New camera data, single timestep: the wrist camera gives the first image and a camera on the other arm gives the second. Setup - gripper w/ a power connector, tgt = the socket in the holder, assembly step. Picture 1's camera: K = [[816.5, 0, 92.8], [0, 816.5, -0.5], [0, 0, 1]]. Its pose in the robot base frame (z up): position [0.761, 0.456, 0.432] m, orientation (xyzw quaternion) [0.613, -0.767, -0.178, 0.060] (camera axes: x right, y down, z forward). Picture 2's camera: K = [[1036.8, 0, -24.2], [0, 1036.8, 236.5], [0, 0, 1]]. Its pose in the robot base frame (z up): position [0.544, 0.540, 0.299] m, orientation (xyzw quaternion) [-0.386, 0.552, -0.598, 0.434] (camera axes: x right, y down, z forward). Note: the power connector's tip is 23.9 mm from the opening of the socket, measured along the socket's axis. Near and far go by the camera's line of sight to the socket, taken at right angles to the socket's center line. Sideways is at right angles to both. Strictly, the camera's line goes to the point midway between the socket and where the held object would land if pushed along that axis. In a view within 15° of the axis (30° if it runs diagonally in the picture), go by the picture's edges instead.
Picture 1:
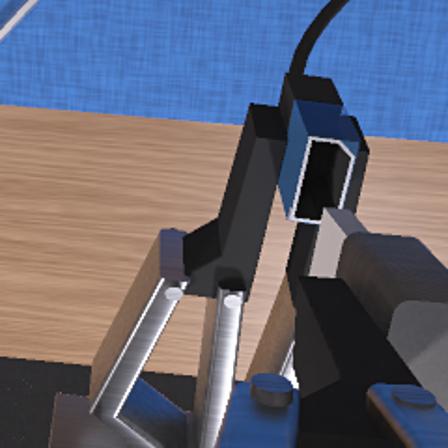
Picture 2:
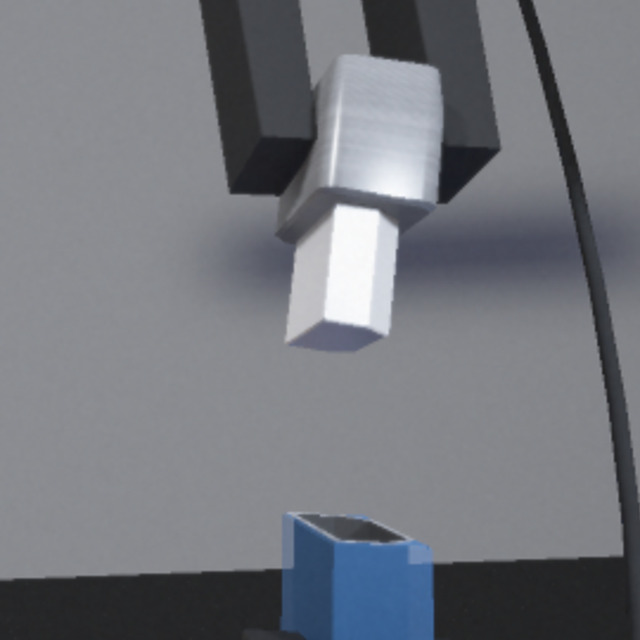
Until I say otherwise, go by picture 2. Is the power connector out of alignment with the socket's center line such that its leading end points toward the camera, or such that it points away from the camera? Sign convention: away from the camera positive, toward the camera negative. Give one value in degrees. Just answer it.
-11

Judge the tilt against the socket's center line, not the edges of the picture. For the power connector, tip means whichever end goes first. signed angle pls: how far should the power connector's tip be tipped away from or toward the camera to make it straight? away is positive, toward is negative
+11°

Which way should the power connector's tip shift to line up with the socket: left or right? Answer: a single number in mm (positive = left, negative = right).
-1.9

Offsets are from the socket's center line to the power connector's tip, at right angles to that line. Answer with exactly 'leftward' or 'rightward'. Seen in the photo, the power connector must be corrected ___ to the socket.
rightward

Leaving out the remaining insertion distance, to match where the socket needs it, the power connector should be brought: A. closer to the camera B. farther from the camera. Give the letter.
B

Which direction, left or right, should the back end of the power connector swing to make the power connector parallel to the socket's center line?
Left

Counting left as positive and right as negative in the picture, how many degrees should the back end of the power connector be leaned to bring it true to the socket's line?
5°

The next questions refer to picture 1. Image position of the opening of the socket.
[323, 182]

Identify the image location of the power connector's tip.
[334, 255]

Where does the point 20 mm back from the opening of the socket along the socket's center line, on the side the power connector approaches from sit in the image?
[343, 238]

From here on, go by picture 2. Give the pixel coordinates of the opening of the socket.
[351, 527]

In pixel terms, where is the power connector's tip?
[336, 339]

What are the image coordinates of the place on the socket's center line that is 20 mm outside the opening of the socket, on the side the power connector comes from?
[352, 370]

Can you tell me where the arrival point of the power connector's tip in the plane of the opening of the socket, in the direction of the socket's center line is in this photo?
[335, 528]

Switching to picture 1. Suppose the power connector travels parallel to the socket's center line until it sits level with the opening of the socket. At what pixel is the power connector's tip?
[311, 185]
